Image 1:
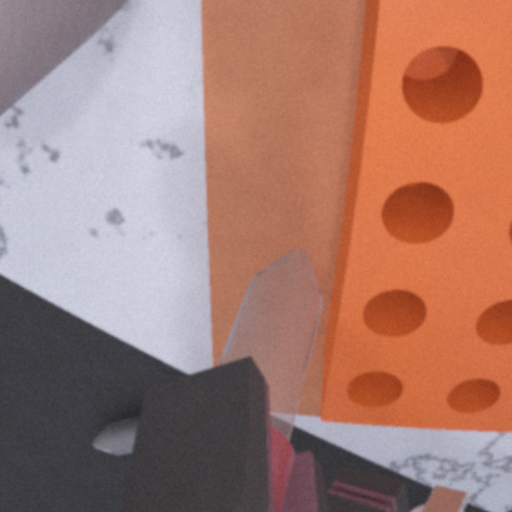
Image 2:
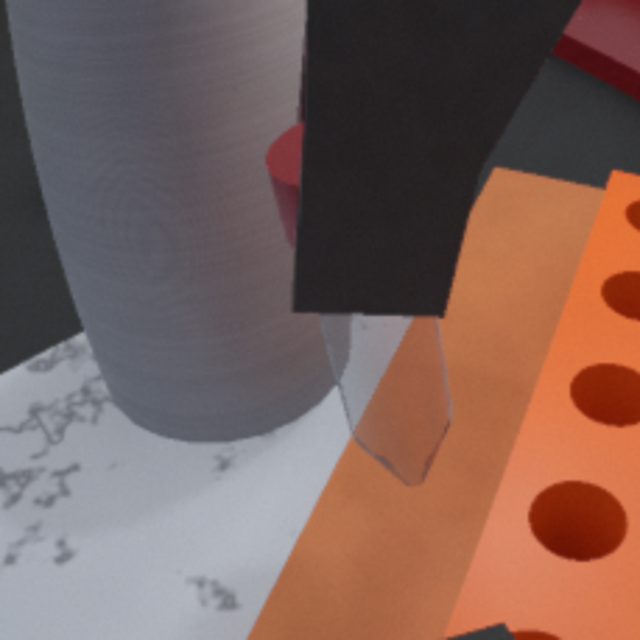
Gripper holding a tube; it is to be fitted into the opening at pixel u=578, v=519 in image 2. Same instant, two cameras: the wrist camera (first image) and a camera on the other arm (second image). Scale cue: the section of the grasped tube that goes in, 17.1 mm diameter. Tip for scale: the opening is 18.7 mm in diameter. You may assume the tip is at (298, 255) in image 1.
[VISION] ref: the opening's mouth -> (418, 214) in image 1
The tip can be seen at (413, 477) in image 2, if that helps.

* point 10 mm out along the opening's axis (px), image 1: (423, 237)
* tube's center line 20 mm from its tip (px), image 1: (280, 311)
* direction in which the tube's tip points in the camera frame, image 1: [0.26, -0.64, 0.72]
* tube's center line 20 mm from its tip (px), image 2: (396, 397)
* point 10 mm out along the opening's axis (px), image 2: (586, 485)
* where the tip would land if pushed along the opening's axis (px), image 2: (413, 513)
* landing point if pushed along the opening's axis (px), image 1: (300, 230)

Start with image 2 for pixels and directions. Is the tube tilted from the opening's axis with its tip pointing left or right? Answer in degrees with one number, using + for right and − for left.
+8

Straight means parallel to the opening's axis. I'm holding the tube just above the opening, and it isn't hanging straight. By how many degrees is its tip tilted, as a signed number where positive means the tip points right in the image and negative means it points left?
8°

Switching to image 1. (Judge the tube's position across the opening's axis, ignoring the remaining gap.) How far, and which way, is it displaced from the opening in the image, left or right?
30.3 mm left

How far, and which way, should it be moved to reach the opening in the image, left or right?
30.3 mm right
